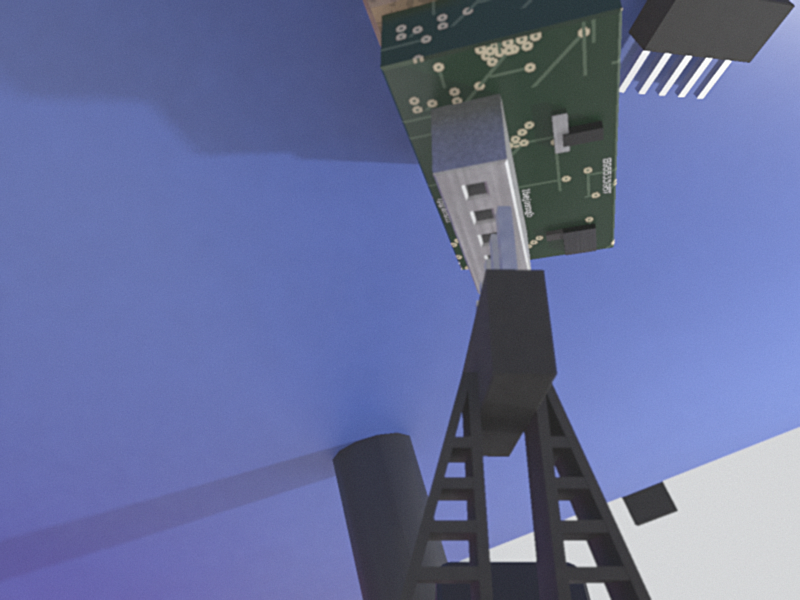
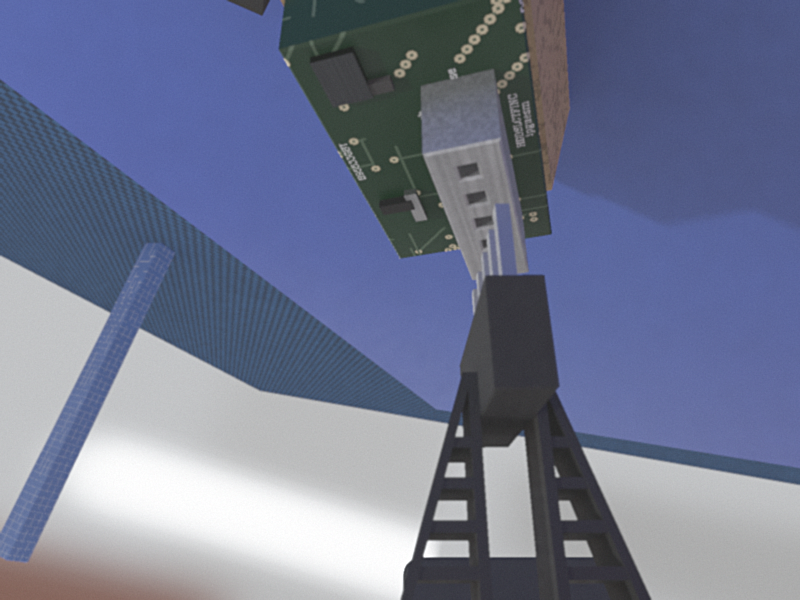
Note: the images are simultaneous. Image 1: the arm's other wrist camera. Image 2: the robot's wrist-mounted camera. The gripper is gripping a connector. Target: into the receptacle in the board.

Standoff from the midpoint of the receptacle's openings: 6.4 mm
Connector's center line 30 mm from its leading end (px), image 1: x=501, y=408
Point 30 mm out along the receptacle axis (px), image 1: x=501, y=377
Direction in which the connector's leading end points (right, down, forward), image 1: [0.02, -0.86, 0.51]
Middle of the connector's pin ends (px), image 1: x=490, y=262
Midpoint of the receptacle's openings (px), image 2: x=484, y=223
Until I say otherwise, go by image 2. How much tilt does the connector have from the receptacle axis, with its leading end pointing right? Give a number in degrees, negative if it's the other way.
0
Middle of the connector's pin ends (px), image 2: x=488, y=254
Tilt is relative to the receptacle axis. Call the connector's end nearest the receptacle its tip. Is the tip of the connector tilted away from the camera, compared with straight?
No
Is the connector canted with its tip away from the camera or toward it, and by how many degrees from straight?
Tip toward the camera, 2°
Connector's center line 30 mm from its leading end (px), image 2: x=502, y=408
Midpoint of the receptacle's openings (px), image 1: x=490, y=239
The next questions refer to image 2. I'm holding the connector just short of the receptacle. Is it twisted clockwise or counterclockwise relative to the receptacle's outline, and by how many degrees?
Clockwise, 17 degrees.
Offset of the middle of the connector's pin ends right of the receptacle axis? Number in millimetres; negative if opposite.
0.2
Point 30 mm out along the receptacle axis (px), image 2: x=496, y=368
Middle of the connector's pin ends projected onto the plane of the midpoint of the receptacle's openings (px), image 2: x=485, y=227
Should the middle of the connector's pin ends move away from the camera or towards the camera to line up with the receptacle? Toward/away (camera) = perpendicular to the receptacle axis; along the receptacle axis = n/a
Towards
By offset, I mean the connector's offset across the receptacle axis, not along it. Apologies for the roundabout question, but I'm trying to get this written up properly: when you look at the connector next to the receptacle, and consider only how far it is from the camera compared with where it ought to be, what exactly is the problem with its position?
It's too far from the camera
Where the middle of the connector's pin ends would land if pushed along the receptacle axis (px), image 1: x=488, y=235
